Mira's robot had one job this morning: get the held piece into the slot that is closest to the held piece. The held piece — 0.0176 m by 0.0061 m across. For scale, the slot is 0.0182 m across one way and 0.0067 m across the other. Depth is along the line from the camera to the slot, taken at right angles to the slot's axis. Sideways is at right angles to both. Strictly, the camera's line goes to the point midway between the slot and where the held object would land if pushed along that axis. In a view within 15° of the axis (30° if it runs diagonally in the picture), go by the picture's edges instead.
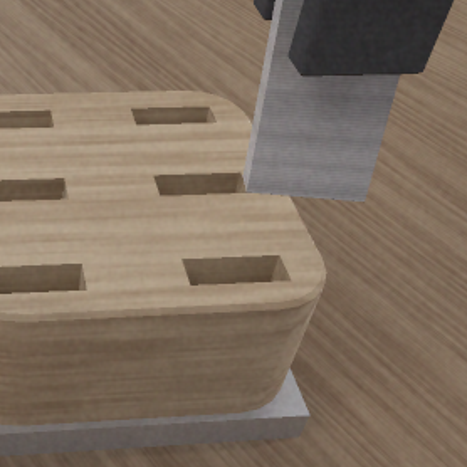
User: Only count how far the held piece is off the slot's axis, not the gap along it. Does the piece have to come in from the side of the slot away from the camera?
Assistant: No
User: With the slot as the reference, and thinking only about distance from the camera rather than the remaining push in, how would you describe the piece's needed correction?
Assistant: Further from the camera
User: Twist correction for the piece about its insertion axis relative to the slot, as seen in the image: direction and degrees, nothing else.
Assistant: counterclockwise 14°
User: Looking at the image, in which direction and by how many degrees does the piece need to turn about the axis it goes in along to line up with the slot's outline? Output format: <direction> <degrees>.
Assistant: counterclockwise 14
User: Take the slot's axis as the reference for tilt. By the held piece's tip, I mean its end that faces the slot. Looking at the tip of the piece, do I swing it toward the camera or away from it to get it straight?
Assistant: Away
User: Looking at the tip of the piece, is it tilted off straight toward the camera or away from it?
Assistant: Toward
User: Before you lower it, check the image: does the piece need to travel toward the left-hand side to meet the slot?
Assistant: Yes
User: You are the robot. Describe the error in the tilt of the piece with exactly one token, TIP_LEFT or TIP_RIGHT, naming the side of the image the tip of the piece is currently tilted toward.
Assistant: TIP_RIGHT
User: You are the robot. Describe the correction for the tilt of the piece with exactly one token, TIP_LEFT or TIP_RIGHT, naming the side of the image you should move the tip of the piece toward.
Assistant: TIP_LEFT
